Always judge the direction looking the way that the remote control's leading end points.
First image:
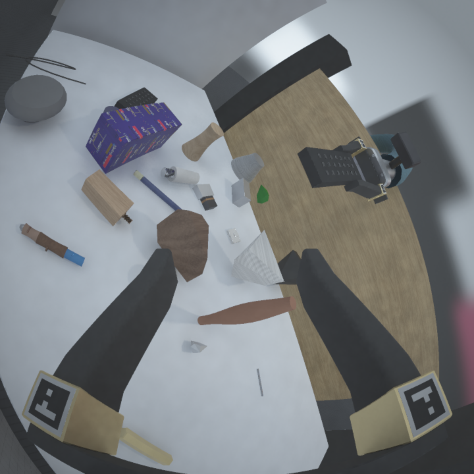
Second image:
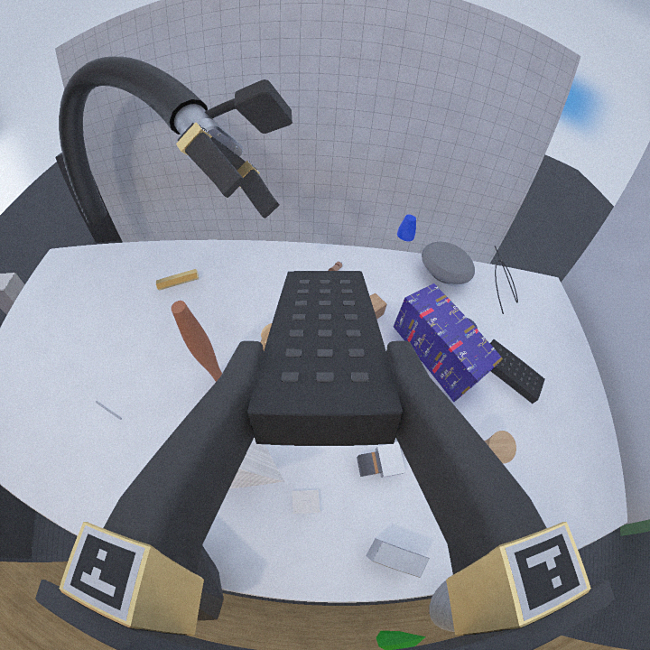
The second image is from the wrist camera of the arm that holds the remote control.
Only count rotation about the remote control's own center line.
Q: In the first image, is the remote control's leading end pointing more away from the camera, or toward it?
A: toward
